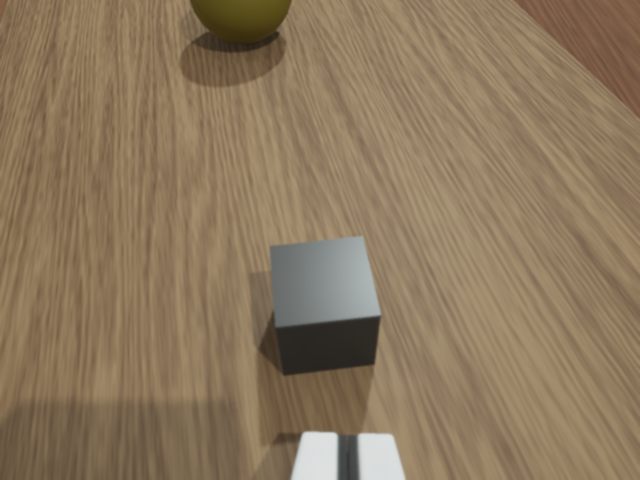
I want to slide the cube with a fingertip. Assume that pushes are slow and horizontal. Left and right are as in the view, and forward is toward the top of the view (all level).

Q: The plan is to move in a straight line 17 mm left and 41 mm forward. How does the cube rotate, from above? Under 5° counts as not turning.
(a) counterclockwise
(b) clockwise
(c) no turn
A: b

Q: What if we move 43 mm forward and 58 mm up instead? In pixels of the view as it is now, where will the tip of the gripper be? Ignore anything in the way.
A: [344, 153]
